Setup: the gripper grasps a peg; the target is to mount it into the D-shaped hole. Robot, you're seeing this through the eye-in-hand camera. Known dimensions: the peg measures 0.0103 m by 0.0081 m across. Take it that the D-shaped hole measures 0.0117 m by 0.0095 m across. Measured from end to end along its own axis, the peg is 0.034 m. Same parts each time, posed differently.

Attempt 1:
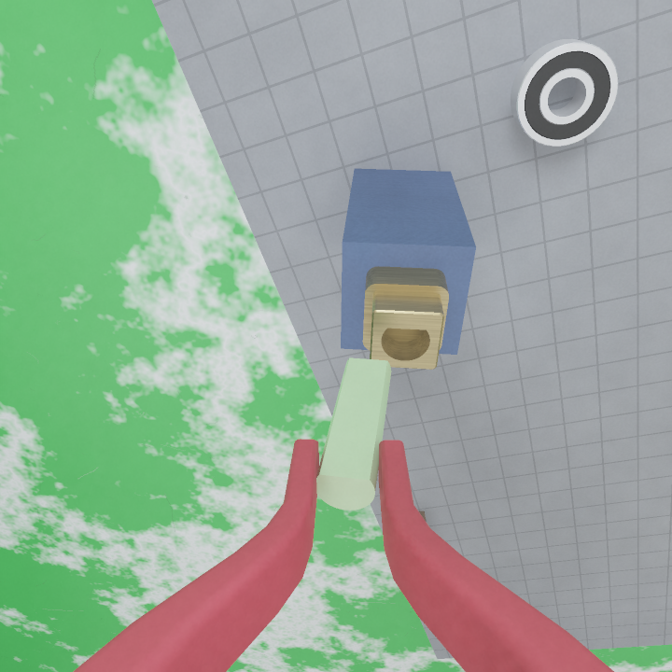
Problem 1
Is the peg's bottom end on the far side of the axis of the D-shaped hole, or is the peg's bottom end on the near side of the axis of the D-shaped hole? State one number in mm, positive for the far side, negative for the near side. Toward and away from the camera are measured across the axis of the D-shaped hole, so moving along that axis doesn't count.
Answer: -0.7
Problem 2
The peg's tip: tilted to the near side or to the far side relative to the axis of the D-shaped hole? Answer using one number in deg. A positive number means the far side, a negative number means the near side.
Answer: 3
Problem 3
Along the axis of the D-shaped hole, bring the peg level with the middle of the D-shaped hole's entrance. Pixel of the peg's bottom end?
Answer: [369, 339]
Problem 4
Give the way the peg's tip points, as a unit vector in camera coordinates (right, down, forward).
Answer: [0.17, -0.53, 0.83]

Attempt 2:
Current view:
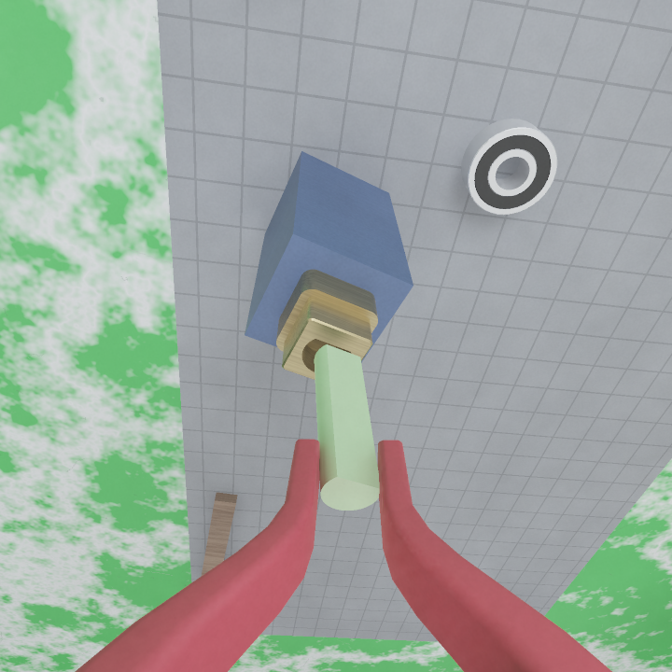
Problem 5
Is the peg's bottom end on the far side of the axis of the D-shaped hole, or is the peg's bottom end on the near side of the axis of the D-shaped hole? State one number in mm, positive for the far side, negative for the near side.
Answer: -4.4
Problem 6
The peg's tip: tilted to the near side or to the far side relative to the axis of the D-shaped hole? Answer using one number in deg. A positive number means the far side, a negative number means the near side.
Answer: -1
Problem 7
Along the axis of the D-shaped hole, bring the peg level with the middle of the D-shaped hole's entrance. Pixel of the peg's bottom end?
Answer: [336, 341]
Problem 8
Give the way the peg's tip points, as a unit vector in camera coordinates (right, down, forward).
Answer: [-0.06, -0.61, 0.79]

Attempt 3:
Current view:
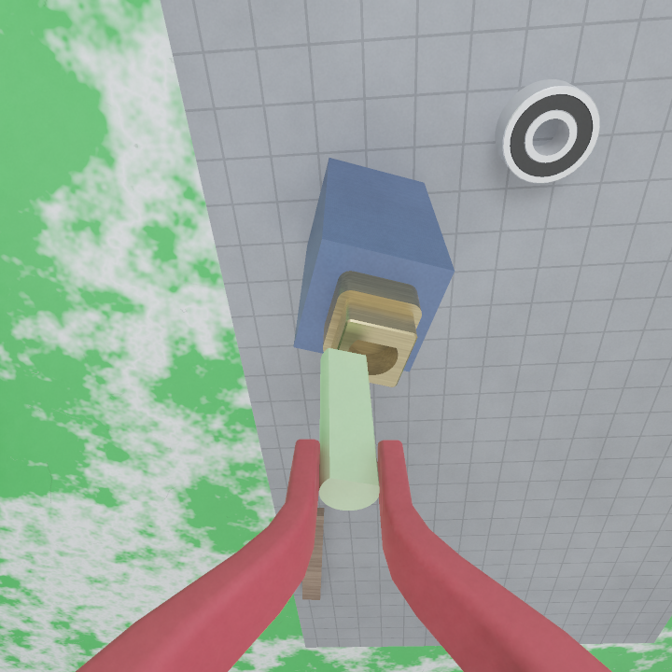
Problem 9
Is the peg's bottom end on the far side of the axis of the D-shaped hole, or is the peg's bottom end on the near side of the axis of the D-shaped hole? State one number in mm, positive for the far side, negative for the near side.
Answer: -2.4
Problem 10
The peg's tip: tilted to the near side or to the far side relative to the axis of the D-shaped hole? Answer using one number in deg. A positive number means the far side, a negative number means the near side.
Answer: -1
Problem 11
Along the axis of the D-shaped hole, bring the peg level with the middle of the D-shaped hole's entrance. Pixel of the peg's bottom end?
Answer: [343, 348]
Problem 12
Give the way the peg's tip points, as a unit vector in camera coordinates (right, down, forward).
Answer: [-0.02, -0.60, 0.80]

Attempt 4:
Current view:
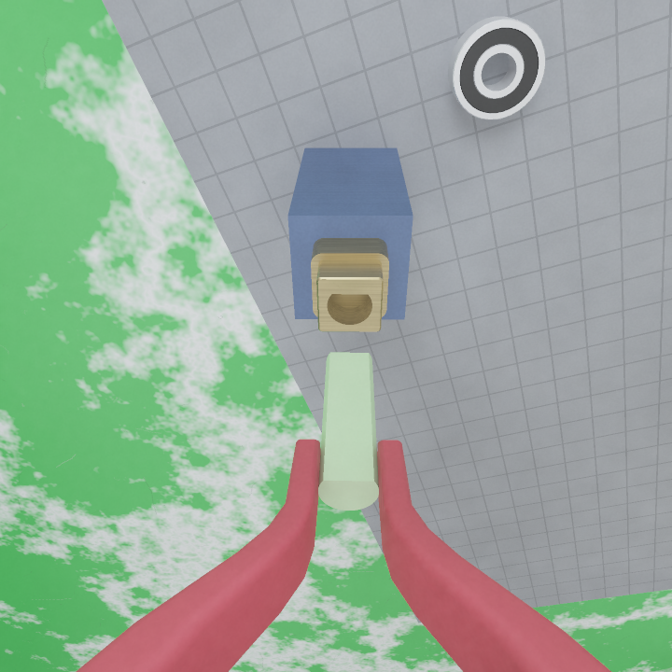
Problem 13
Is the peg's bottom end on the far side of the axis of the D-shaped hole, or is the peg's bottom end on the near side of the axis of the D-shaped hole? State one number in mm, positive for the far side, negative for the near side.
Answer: 0.0
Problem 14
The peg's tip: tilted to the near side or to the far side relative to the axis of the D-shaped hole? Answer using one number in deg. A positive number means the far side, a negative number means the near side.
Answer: 0
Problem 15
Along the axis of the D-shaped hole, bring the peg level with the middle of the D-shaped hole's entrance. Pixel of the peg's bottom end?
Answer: [349, 306]
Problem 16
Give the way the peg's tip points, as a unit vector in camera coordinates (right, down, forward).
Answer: [0.02, -0.59, 0.81]

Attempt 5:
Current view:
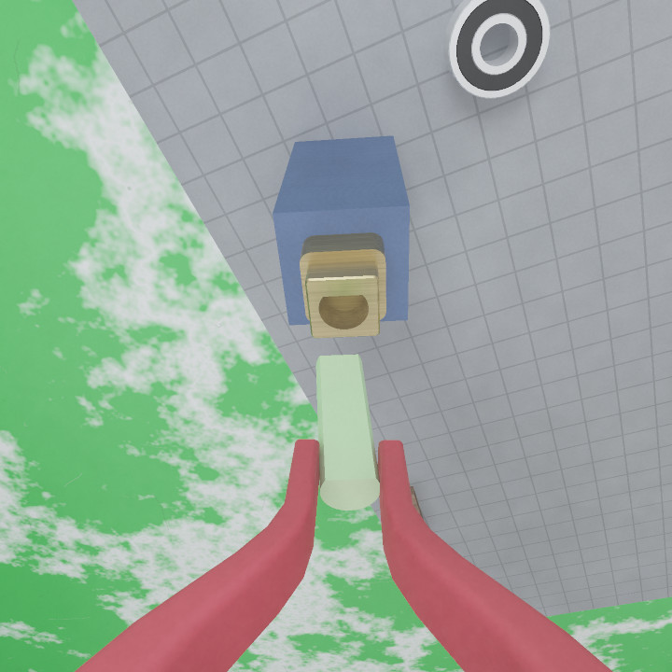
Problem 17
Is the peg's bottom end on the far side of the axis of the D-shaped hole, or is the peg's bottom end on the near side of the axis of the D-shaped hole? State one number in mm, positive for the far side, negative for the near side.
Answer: 7.0
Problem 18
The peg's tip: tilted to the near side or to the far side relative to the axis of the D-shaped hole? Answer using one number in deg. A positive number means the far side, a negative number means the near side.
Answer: 2
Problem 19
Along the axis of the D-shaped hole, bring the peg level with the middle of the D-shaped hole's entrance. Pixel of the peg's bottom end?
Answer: [340, 333]
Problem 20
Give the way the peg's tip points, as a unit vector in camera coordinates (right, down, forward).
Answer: [-0.05, -0.57, 0.82]

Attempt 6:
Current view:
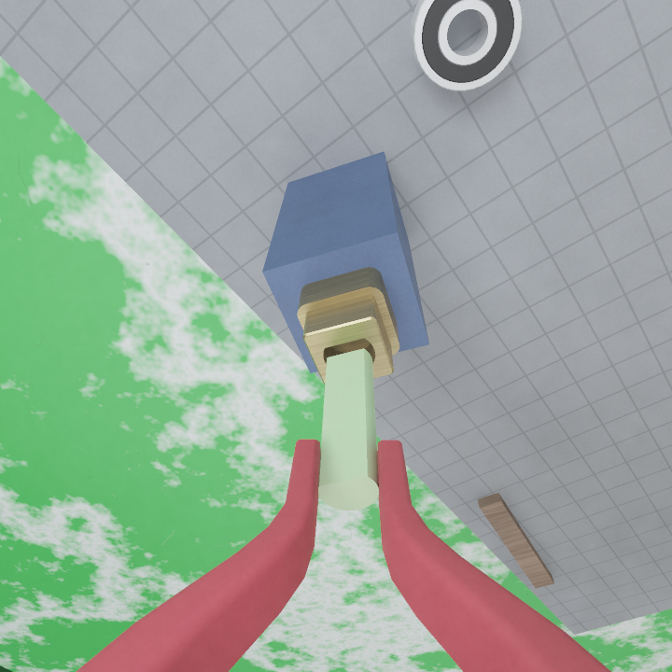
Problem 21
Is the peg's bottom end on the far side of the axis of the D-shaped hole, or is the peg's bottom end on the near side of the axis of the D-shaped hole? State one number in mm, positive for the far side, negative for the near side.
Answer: 0.7
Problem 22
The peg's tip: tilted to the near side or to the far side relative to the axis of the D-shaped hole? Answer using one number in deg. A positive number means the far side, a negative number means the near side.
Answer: 0
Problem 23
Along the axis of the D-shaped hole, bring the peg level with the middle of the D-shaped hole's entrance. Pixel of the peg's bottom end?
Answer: [349, 358]
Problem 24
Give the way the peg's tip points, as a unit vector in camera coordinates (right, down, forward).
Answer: [0.03, -0.59, 0.81]

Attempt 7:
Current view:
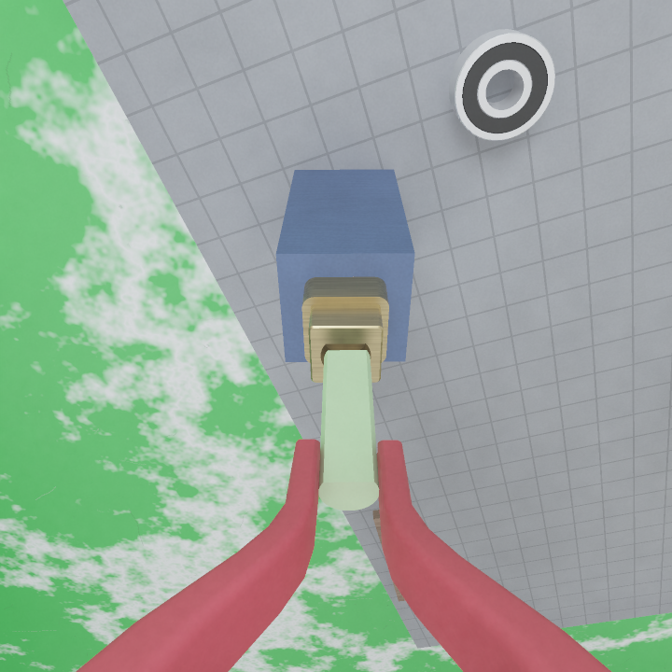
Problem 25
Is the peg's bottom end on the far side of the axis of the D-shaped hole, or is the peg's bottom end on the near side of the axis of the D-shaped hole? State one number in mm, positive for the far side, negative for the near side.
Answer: -2.6
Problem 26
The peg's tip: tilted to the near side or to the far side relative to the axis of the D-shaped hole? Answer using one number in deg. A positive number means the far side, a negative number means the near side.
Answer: -2
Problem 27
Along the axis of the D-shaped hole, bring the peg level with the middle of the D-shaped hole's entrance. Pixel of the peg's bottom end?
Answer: [346, 347]
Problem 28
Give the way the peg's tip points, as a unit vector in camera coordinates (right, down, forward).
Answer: [0.01, -0.61, 0.79]

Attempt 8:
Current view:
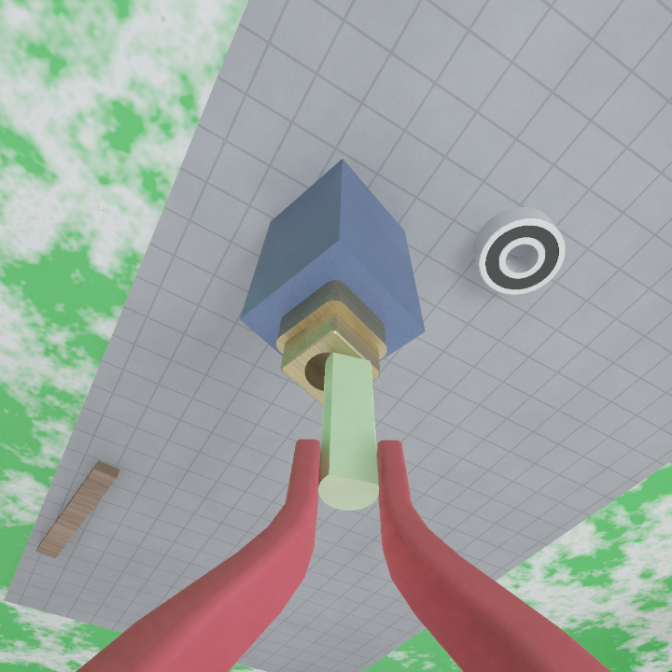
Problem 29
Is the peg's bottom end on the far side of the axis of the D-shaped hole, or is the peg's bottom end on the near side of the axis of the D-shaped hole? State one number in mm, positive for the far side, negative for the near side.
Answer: -2.0
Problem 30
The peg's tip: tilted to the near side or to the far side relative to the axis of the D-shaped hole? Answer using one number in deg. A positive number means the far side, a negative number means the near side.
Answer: 2
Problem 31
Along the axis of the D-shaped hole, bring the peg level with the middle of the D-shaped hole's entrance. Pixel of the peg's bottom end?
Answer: [348, 366]
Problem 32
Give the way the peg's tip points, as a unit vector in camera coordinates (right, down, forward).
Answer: [0.02, -0.55, 0.83]
